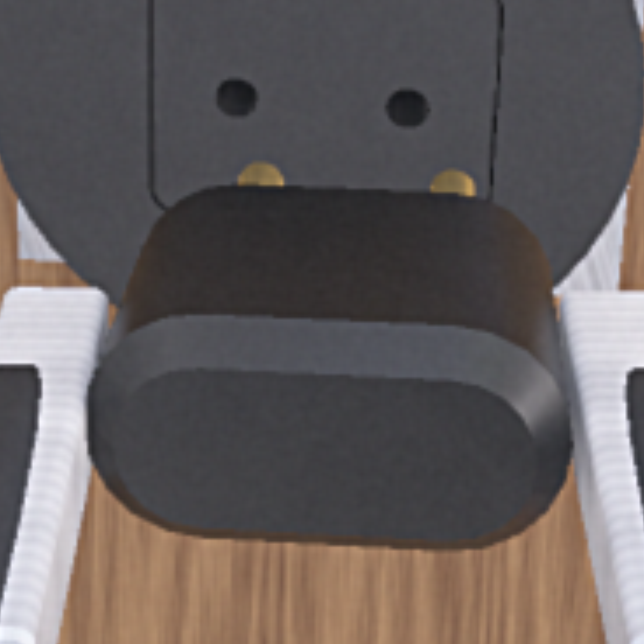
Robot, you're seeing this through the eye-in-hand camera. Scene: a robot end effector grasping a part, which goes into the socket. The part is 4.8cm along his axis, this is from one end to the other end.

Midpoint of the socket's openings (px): (321, 103)
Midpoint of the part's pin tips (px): (356, 184)
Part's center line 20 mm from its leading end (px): (345, 277)
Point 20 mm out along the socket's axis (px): (307, 199)
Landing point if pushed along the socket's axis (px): (365, 91)
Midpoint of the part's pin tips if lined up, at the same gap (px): (307, 197)
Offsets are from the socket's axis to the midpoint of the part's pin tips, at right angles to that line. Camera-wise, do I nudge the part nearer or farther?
farther
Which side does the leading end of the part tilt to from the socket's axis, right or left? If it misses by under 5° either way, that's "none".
none
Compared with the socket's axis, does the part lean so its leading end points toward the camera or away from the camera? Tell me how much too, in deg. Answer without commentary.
7° away
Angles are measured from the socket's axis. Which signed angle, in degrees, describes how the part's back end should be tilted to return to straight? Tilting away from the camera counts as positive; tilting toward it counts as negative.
+7°
